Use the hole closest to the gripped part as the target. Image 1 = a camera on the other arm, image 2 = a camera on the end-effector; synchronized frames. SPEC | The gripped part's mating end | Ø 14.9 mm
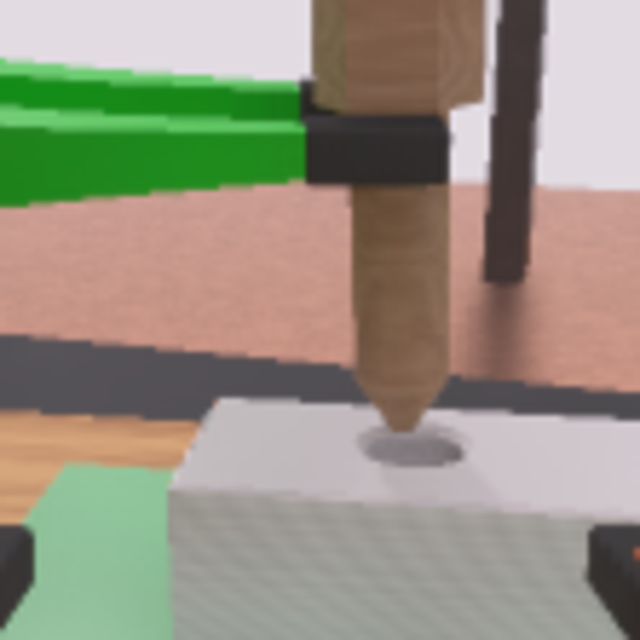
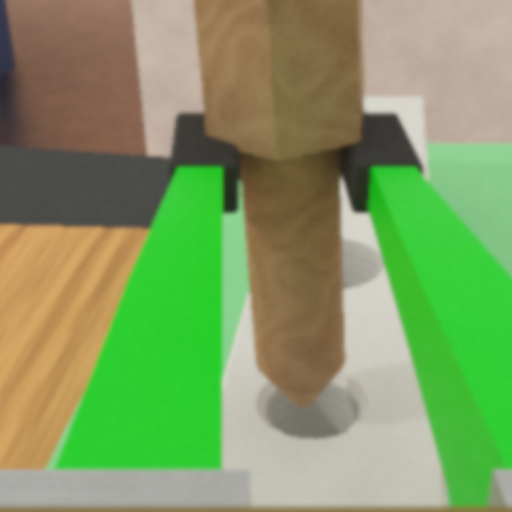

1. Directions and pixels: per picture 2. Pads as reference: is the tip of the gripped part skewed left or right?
Right

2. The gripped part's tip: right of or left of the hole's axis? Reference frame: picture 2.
Left

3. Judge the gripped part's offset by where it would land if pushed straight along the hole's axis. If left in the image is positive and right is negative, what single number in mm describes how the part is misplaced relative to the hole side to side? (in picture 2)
+1.6 mm

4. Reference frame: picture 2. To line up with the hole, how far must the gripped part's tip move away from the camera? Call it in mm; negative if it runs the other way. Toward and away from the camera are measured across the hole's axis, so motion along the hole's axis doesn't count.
2.0

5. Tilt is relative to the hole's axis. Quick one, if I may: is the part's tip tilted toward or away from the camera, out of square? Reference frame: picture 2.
Away

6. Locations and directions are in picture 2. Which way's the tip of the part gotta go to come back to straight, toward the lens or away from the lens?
Toward
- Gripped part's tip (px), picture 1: (402, 428)
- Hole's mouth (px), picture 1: (414, 444)
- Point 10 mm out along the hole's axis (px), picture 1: (417, 385)
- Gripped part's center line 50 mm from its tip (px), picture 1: (398, 107)
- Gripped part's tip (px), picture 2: (302, 400)
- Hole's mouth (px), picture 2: (311, 401)
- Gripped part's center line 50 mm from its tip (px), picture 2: (287, 130)
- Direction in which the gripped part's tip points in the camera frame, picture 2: [0.08, 0.90, 0.42]
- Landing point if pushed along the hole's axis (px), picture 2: (302, 409)
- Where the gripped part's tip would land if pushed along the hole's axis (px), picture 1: (401, 440)

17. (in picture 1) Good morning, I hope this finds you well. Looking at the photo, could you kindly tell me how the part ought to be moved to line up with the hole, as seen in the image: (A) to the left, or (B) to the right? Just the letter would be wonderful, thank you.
B

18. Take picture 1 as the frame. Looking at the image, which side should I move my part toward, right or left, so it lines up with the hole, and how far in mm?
Right, 2.1 mm

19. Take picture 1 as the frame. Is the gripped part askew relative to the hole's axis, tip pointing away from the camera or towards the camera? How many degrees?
Towards, 1°

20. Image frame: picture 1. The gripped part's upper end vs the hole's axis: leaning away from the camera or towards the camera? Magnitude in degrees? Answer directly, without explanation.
Away, 1°
